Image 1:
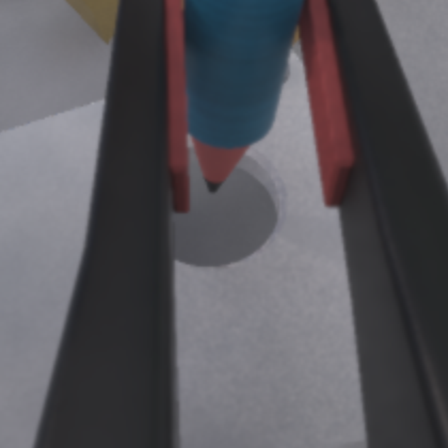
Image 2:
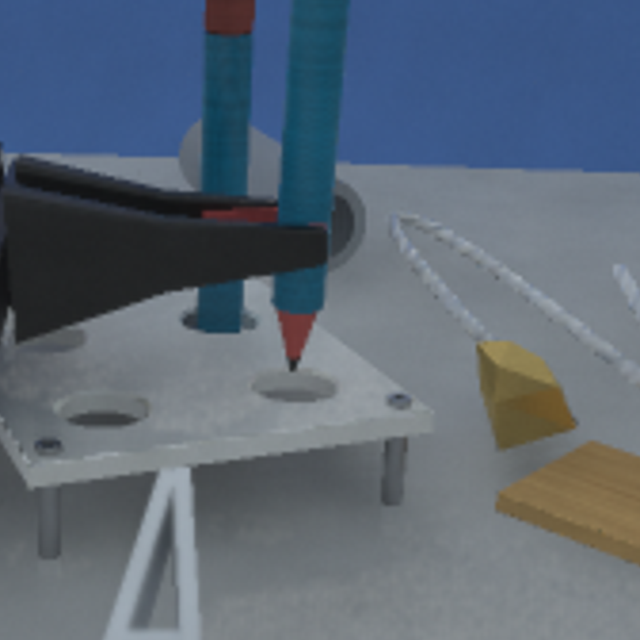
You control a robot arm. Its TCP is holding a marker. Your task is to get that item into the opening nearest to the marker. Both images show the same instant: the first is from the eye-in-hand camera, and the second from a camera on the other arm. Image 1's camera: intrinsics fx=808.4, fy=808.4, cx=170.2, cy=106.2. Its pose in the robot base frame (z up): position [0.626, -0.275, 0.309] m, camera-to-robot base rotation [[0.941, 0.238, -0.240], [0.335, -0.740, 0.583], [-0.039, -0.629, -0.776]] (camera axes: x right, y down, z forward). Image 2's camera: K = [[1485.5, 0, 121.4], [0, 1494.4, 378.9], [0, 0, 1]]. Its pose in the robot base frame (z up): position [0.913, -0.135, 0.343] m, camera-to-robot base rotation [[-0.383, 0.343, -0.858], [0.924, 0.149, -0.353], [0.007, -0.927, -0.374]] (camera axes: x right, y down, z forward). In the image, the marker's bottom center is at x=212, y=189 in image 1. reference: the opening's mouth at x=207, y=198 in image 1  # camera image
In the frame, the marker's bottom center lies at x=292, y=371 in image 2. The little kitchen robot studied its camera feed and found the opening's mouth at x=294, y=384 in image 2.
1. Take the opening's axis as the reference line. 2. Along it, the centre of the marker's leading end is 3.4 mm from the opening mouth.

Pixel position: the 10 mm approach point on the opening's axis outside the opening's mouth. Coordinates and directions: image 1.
x=207, y=156

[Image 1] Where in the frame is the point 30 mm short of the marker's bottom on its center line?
x=238, y=27

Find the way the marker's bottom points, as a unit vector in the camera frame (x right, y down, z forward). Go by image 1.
[-0.05, 0.64, 0.77]

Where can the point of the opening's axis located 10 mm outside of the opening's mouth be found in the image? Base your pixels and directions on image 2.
x=296, y=342

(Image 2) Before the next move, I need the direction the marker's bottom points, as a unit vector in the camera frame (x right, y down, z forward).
[-0.02, 0.89, 0.45]

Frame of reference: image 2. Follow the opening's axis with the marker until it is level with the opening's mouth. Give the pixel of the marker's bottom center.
x=291, y=385

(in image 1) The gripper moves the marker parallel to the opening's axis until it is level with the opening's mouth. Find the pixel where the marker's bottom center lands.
x=212, y=203

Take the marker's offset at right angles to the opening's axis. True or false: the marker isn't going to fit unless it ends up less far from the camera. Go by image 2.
False

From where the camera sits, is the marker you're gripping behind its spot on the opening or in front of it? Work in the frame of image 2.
In front

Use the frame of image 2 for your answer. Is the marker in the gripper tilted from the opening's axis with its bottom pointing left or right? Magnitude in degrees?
Left, 1.2 deg

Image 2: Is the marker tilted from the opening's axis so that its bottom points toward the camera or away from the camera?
Away
